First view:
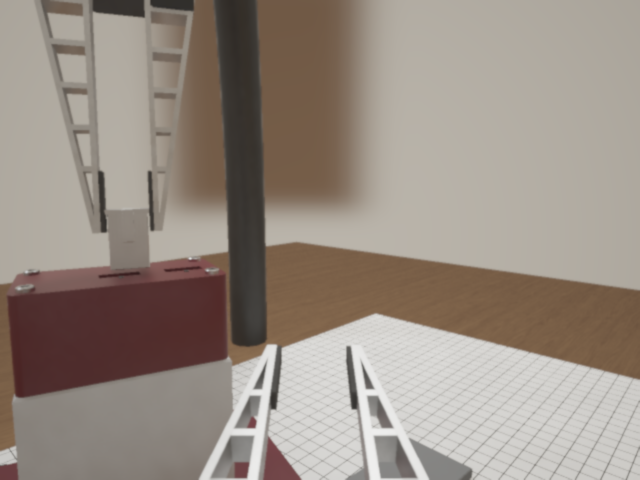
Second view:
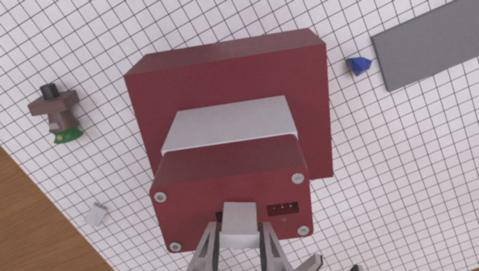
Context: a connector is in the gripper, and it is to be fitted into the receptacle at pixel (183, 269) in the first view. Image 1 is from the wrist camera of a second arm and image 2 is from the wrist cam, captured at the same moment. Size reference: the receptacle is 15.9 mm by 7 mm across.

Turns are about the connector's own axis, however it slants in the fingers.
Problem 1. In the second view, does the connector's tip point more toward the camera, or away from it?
Away
